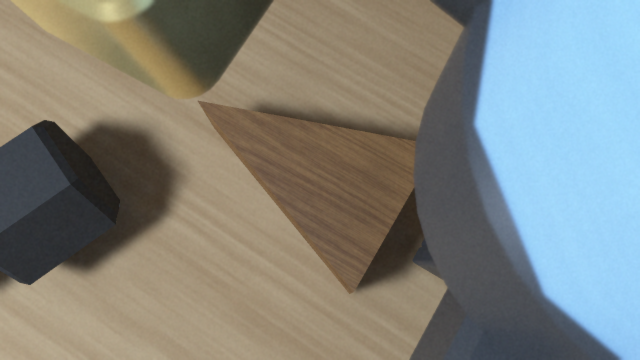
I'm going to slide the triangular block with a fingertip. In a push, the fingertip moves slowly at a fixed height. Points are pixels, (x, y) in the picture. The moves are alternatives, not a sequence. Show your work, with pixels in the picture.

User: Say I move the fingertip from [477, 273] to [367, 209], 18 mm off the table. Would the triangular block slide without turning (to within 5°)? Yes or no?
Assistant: Center of mass: [327, 186]
The line of the push goes through the center of mass.
That leaves almost no lever to turn it.
Answer: Yes

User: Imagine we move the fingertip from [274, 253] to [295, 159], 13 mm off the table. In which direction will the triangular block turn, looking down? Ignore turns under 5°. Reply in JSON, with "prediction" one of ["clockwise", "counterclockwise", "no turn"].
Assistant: Center of mass: [327, 186]
Looking along the push, its line passes 17 mm left of the center of mass.
Pushing on the left turns it clockwise.
Answer: {"prediction": "clockwise"}

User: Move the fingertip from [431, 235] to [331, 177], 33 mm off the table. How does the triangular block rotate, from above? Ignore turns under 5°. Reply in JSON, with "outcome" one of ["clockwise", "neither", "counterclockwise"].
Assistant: Center of mass: [327, 186]
Looking along the push, its line passes 1 mm right of the center of mass.
That leaves almost no lever to turn it.
Answer: {"outcome": "neither"}
